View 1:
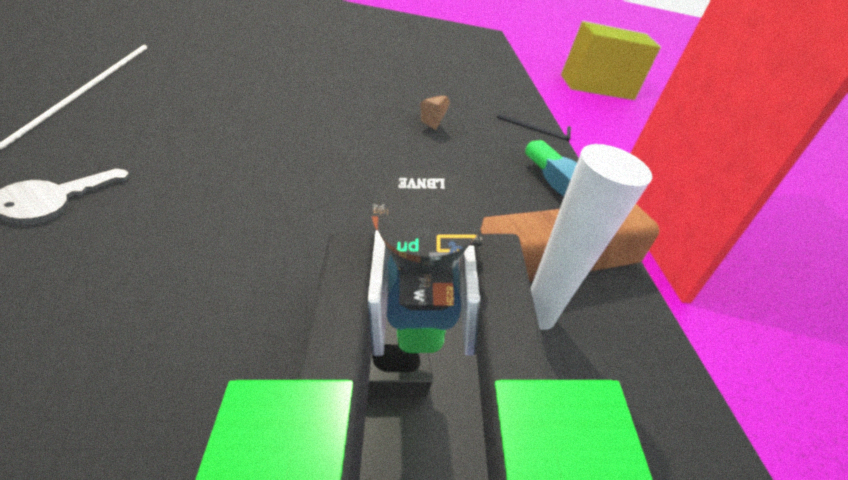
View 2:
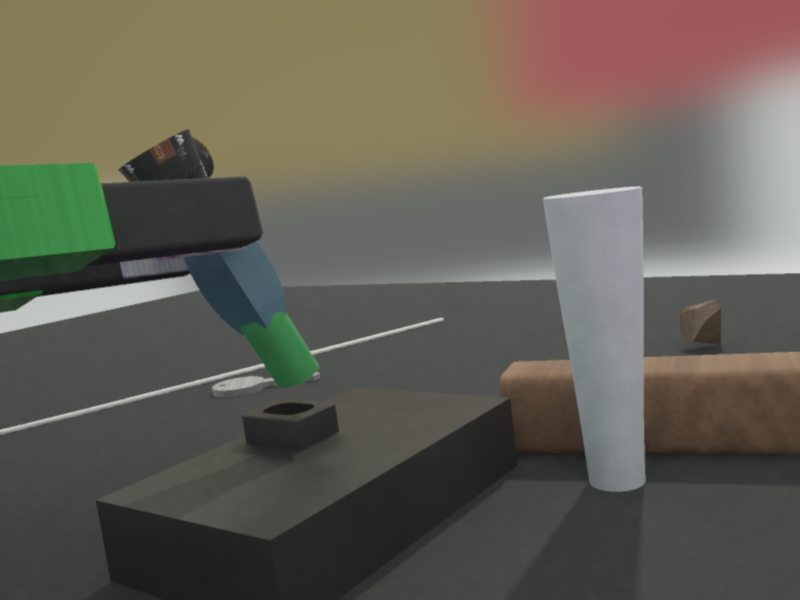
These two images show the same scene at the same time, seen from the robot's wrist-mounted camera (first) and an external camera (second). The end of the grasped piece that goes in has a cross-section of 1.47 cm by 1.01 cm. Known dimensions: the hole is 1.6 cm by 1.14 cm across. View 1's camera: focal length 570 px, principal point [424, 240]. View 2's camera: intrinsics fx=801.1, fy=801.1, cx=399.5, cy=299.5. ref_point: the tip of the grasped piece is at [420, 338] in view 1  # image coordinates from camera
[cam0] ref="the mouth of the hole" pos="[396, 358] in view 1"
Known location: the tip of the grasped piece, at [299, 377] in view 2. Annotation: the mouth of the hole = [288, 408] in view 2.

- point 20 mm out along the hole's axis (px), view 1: [409, 316]
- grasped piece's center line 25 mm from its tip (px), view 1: [422, 307]
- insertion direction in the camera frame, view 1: [-0.22, 0.76, 0.62]
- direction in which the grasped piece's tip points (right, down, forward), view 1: [-0.03, 0.50, 0.87]
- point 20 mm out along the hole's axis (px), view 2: [278, 342]
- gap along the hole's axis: 9.7 mm
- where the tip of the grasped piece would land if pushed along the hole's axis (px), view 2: [303, 409]
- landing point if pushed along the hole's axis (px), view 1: [414, 357]
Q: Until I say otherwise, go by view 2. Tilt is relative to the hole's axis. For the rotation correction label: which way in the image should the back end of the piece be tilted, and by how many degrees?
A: Right, 23°
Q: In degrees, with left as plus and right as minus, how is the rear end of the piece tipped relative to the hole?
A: +23°
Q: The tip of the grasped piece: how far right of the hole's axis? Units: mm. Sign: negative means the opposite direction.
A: 4.4
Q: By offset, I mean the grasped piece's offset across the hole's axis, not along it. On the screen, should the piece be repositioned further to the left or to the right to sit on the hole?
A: It should be repositioned further to the left.
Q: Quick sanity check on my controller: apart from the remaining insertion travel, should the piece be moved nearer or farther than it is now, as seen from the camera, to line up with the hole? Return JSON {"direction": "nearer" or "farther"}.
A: {"direction": "farther"}
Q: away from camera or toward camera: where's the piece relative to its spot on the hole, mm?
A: toward camera, 4.1 mm
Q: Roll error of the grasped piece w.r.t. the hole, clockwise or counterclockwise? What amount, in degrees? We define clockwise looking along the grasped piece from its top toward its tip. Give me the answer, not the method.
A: 7° clockwise
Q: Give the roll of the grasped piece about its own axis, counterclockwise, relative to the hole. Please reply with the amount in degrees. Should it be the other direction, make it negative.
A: -7
